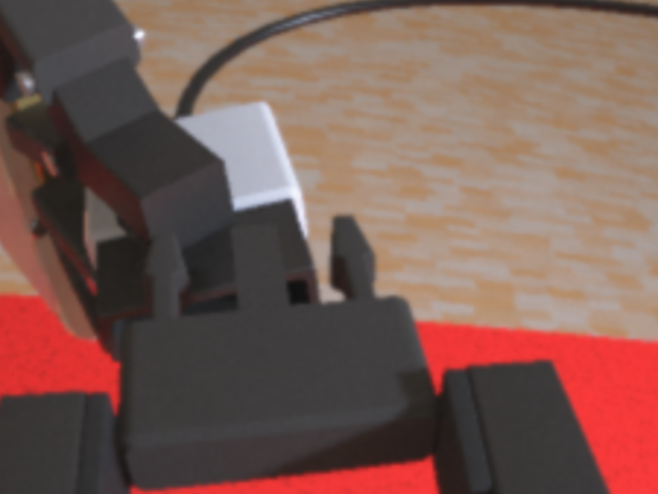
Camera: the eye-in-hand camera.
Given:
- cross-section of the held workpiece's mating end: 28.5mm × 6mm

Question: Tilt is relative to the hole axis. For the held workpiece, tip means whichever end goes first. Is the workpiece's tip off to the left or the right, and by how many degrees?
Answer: The right, 4°

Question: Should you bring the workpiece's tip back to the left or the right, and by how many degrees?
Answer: The left, 4°

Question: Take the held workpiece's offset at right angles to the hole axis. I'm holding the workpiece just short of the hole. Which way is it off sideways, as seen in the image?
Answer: Right.

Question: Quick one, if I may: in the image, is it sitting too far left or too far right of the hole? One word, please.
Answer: right

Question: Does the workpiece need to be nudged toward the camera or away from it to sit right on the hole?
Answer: Away from it
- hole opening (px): [211, 316]
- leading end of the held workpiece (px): [254, 242]
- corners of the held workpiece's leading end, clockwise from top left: [152, 233], [354, 214], [353, 251], [158, 270]
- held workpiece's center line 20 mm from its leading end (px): [268, 349]
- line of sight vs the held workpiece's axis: 37°
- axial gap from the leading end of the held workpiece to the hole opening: 6.1 mm
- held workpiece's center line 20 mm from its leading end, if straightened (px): [282, 345]
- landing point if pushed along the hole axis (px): [248, 216]
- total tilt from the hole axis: 4°
